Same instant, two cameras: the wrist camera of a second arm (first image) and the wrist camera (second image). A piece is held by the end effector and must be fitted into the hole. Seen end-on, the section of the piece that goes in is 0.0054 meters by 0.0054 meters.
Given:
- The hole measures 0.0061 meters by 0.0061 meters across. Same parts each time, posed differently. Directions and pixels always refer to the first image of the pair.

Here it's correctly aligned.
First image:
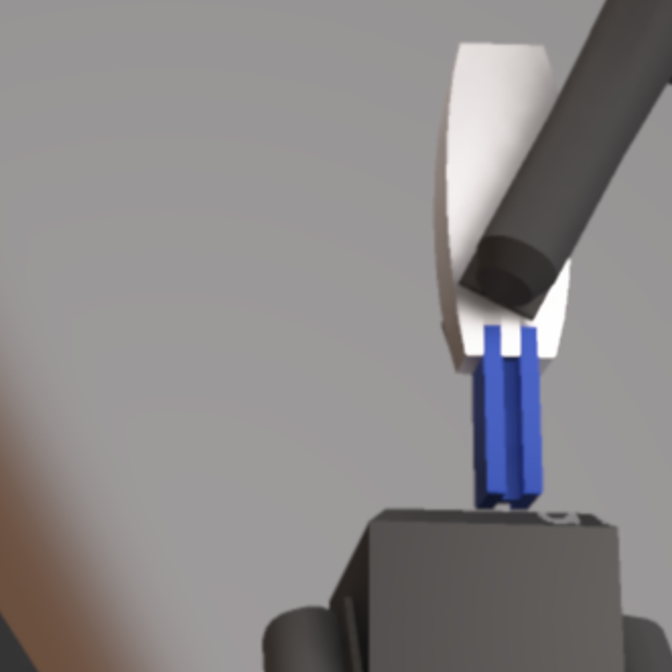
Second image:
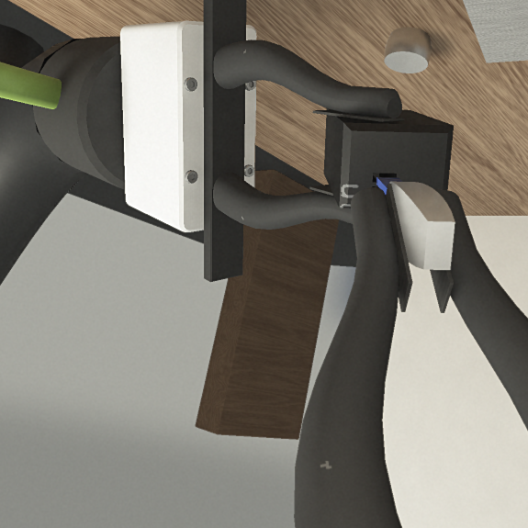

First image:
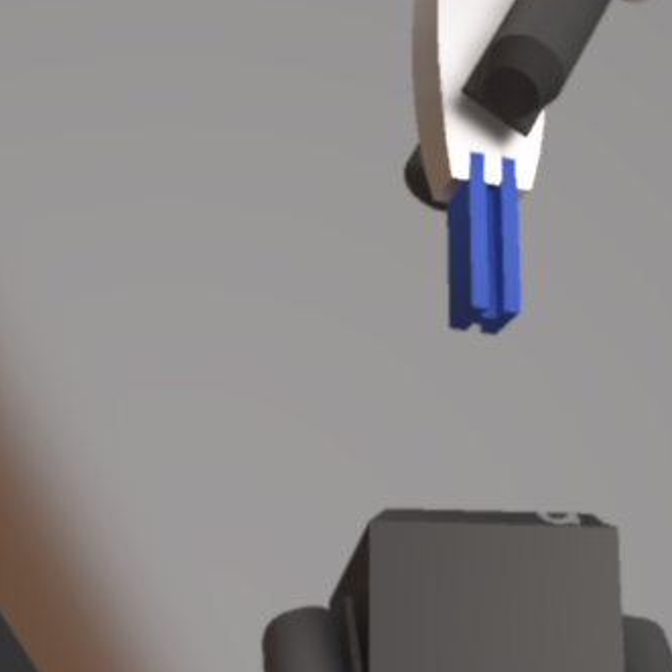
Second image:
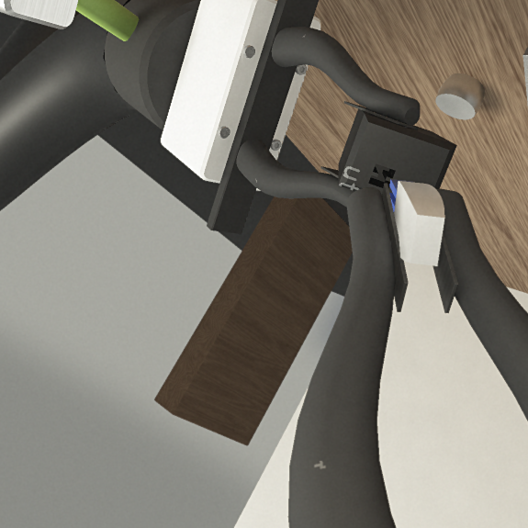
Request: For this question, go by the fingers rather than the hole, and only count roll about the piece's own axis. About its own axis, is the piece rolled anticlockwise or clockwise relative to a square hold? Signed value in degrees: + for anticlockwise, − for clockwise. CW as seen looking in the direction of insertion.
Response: -4

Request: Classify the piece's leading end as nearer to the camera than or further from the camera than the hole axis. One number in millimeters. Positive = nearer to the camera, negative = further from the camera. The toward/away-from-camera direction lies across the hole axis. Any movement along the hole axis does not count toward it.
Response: -2.2

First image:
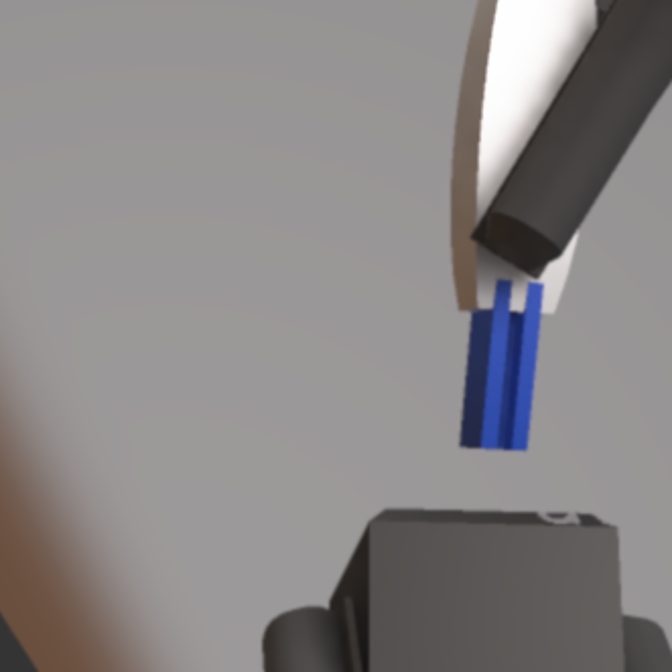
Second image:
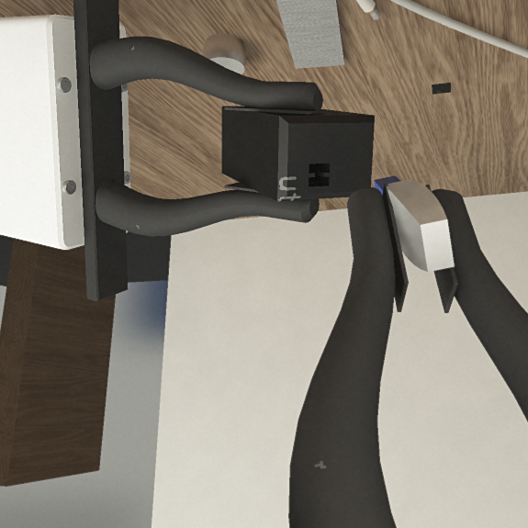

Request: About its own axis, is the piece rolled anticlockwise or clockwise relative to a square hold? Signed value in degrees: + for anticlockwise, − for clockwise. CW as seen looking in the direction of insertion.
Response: 13

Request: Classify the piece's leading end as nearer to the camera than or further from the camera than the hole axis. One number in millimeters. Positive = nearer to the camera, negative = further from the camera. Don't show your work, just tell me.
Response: -11.8

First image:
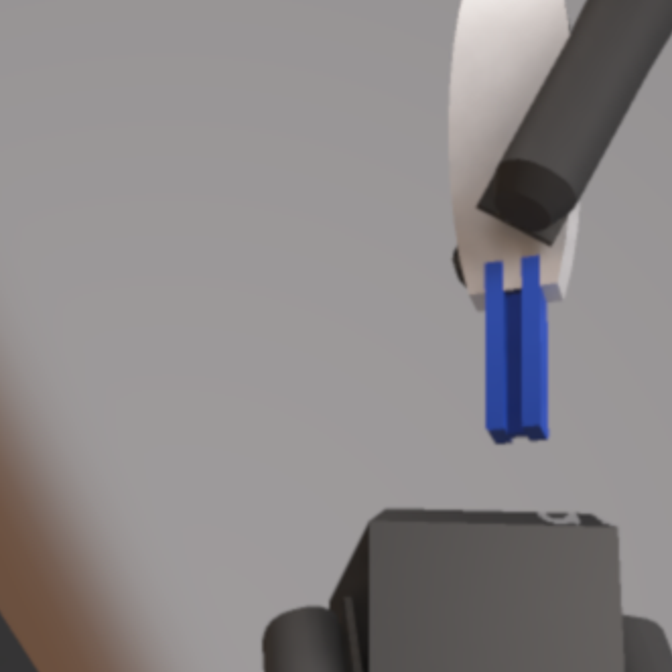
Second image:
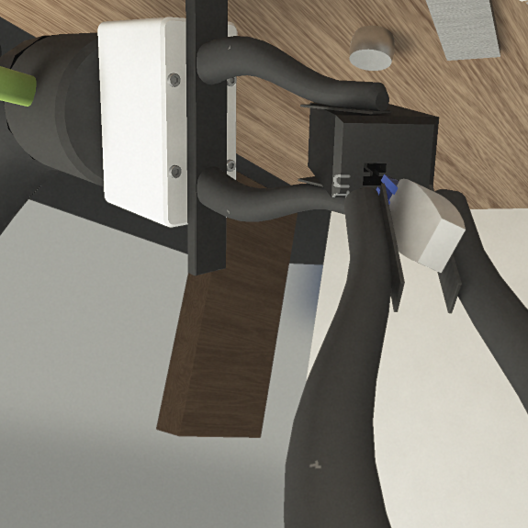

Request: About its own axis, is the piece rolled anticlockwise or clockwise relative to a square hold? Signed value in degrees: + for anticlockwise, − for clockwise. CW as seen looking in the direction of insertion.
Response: -24

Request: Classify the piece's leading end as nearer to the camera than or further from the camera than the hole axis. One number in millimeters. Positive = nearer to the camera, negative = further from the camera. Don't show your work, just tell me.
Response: -1.2
